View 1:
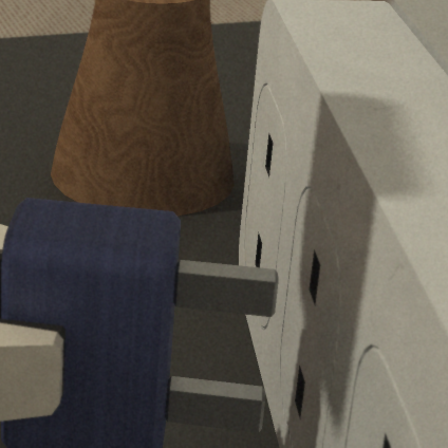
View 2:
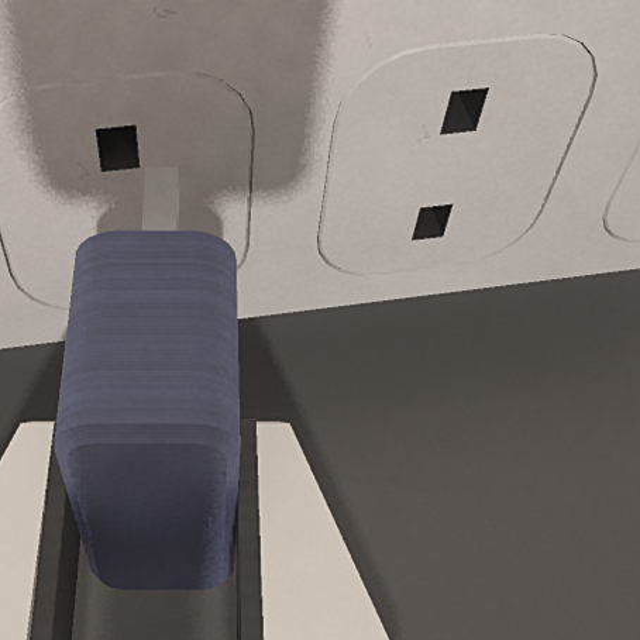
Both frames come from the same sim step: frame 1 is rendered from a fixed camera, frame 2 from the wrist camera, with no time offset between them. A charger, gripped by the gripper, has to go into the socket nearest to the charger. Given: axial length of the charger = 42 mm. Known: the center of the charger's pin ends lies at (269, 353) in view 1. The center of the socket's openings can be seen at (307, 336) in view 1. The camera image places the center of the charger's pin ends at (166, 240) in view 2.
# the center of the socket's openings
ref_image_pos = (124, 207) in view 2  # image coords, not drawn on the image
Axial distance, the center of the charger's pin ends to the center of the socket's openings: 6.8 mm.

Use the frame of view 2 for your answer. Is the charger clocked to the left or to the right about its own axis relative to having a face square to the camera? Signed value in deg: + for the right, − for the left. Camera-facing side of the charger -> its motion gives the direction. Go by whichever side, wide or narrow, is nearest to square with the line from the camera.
-4
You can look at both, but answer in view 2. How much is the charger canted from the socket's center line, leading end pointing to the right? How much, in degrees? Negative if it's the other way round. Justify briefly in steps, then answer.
Leading end at (166, 240)
30 mm back along its center line: (159, 432)
If it were straight, that would be at (198, 429)
The difference has a component of 39.2 px to the left
At about 8.47 px/mm, that's 39.2 / 8.47 = 4.6 mm
Its tail end leans asin(4.6 / 30) = 9° that way, so its leading end points to the right
Answer: +9
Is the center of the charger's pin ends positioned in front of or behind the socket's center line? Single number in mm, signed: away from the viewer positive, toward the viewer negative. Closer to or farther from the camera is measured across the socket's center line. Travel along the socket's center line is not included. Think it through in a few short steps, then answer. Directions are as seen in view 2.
View 2: leading end at (166, 240), socket at (124, 207)
View 1: leading end at (269, 353), socket at (307, 336)
Let g be the gap along the axis, d the offset away from view 2's camera, and s the offset to the right in view 2
s ≈ 5.0 mm
In view 2 it looks 5.1 mm out along the axis: 0.72 g + 0.69 d - 0.02 s = 5.1
In view 1 it looks 2.8 mm across the axis (down is positive): 0.86 d + 0.51 s = 2.8
Solving: g = 6.9 mm, d = 0.3 mm
Answer: +0.3
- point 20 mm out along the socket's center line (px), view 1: (184, 332)
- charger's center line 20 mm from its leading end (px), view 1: (144, 339)
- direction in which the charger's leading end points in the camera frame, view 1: [0.99, 0.09, -0.15]
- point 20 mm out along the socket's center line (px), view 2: (140, 320)
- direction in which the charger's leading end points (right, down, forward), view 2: [0.00, -0.82, 0.57]
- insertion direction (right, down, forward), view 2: [-0.15, -0.81, 0.57]
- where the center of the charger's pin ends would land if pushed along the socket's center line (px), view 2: (160, 204)
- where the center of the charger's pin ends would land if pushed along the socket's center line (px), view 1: (312, 354)
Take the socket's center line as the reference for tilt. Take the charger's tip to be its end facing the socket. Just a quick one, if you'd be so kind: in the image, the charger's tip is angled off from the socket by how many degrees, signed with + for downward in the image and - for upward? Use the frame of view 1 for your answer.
+5°
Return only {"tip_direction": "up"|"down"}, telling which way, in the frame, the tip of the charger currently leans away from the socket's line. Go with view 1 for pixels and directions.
{"tip_direction": "down"}
